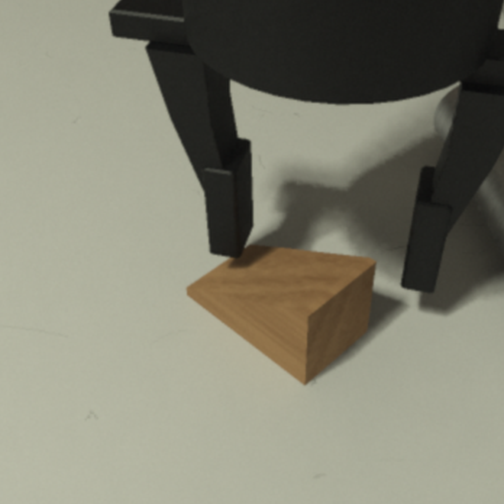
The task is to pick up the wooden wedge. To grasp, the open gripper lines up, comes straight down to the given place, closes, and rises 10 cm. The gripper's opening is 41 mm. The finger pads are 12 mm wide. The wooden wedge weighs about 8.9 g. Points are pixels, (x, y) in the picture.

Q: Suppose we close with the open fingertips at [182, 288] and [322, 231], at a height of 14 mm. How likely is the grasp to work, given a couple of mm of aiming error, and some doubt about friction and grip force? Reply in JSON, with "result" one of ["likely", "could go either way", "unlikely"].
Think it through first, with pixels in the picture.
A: Way in: clear.
The fingers overlap it by 1 mm from their tips.
They meet a corner or a slope.
That's too steep for friction to hold.
Answer: {"result": "unlikely"}
